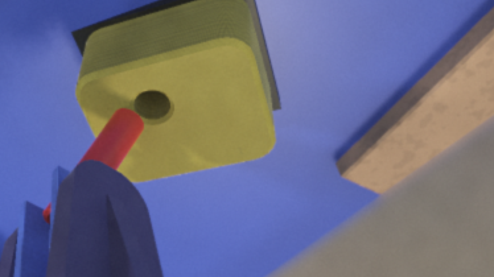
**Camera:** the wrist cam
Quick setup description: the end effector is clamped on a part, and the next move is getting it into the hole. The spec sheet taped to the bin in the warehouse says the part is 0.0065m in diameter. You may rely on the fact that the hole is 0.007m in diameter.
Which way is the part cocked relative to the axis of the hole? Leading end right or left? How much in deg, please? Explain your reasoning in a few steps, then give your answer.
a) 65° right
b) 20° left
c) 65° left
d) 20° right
Leading end at x=128, y=121
10 mm back along its center line: x=105, y=155
If it were straight, that would be at x=124, y=155
The difference has a component of 19.3 px left
At about 5.45 px/mm, that's 19.3 / 5.45 = 3.5 mm
Its tail end leans asin(3.5 / 10) = 20° that way, so its leading end points right
Answer: d
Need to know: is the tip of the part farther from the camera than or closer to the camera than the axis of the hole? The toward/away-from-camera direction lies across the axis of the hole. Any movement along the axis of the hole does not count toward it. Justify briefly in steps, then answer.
Leading end at x=128, y=121, hole at x=151, y=107
Gap along the axis ≈ 1.4 mm
Pushed straight in, it lands at x=129, y=117
Its miss has a component of 11.8 px farther from the camera
Scale that way ≈ 4.12 px/mm
Offset = 11.8 / 4.12 = 2.9 mm
Answer: farther
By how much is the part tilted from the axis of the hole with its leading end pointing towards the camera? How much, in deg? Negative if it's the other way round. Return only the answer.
7
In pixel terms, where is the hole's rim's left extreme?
x=133, y=105
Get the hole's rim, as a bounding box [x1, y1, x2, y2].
[133, 92, 170, 121]
